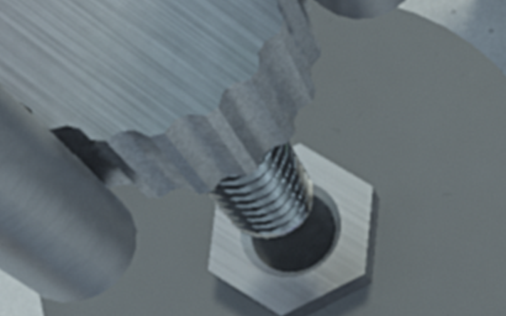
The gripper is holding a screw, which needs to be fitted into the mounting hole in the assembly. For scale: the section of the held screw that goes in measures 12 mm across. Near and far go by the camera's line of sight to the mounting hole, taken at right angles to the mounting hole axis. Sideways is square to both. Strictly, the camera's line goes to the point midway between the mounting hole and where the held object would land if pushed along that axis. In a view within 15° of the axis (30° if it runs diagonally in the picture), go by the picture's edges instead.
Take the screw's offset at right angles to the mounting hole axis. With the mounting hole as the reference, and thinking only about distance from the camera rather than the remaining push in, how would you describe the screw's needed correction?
Further from the camera

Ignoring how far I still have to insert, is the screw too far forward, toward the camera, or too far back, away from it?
It's too far forward.

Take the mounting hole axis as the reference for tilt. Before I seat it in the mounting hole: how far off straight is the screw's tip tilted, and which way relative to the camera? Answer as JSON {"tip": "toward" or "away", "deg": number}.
{"tip": "away", "deg": 2.5}

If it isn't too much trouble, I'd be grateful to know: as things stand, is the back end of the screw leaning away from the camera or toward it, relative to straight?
Toward

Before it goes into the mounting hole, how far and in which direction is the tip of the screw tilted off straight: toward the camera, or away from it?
2.5° away from the camera

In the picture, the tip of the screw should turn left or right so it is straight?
right
